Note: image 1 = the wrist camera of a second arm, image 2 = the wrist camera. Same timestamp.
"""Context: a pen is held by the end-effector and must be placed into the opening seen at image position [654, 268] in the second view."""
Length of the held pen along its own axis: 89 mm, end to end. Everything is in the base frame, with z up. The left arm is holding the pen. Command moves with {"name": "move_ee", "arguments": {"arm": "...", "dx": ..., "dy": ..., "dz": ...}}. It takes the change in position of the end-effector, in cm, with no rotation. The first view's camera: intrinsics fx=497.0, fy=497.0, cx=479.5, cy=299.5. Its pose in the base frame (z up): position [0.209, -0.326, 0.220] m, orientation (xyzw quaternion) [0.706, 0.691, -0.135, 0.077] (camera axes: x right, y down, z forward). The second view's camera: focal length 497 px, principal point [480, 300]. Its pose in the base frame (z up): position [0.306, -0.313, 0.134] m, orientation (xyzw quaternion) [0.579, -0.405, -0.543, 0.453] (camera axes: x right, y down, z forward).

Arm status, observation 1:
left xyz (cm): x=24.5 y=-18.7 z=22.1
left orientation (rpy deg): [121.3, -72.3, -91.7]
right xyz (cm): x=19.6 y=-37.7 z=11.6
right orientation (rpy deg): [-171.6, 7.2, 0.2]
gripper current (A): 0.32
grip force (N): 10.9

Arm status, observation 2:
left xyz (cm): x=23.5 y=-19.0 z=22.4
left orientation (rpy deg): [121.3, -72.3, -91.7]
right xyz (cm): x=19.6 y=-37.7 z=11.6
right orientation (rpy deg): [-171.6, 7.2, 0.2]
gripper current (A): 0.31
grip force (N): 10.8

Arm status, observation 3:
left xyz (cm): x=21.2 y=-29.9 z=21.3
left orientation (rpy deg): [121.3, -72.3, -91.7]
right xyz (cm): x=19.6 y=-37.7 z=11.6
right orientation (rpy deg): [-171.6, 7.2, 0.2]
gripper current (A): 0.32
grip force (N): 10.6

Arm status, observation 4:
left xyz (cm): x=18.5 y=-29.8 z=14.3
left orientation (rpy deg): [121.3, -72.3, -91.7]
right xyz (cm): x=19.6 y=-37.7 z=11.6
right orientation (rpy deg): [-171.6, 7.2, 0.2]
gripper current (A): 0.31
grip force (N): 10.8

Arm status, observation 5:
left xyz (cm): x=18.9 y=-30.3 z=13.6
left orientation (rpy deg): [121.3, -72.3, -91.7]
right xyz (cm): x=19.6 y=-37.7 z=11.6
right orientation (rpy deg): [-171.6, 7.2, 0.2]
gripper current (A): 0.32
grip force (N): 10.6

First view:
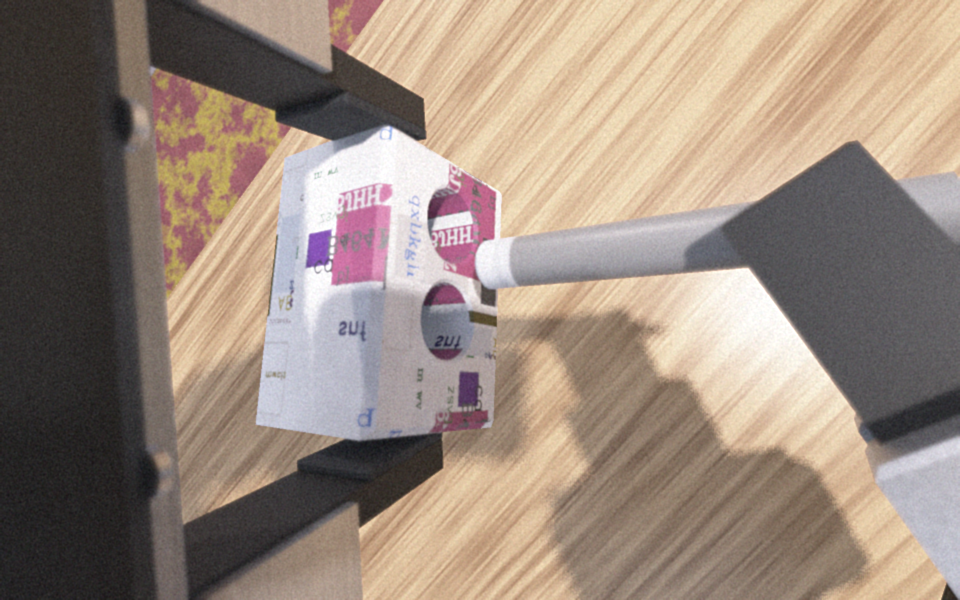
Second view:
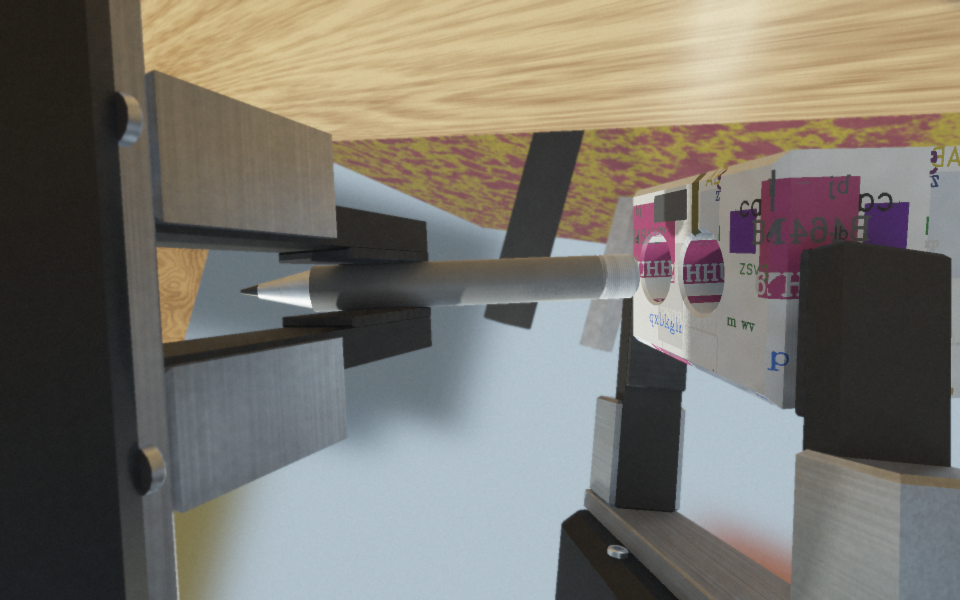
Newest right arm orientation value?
[-171.6, 7.2, 0.2]
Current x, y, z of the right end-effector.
x=19.6 y=-37.7 z=11.6
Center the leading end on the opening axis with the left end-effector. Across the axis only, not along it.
{"name": "move_ee", "arguments": {"arm": "left", "dx": -1.0, "dy": 0.1, "dz": -0.2}}
